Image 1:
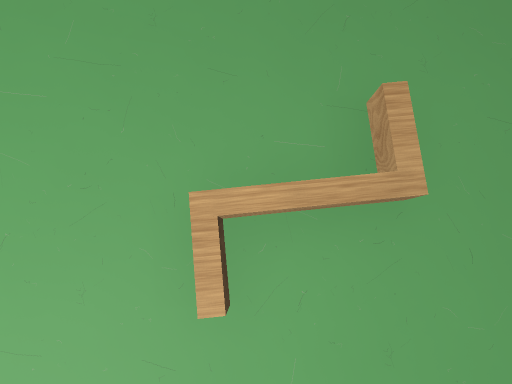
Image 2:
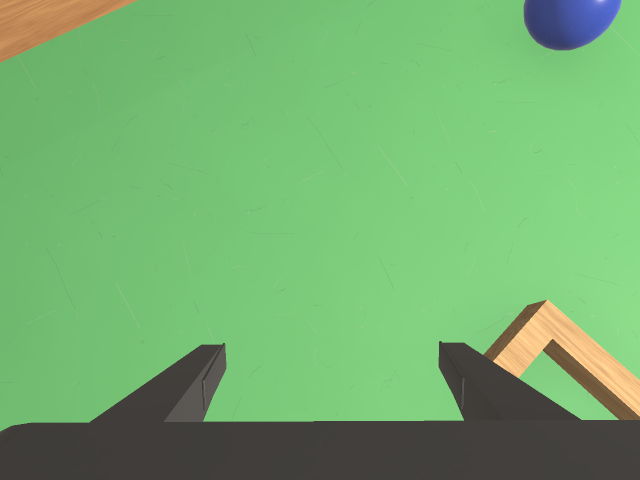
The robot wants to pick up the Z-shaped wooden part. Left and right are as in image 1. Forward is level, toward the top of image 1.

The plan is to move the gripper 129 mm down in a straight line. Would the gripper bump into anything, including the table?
No
